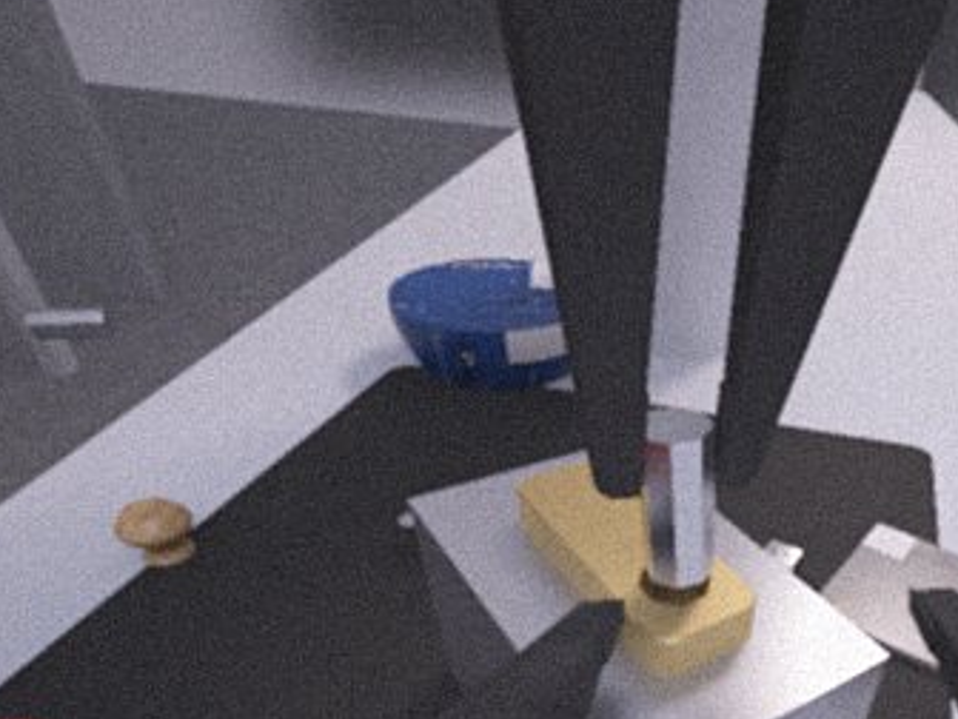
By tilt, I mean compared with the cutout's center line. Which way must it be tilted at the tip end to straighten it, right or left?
left
